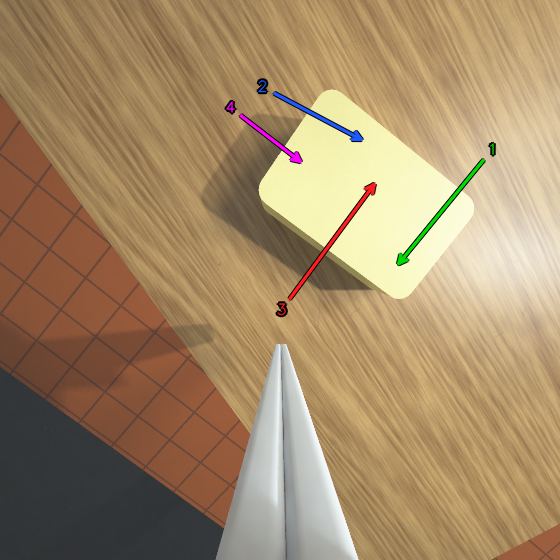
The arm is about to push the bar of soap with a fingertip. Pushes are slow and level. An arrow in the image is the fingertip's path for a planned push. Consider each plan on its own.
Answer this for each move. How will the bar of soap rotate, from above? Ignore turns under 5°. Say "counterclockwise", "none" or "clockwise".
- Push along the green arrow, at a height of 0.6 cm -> clockwise
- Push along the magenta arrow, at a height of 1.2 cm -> none
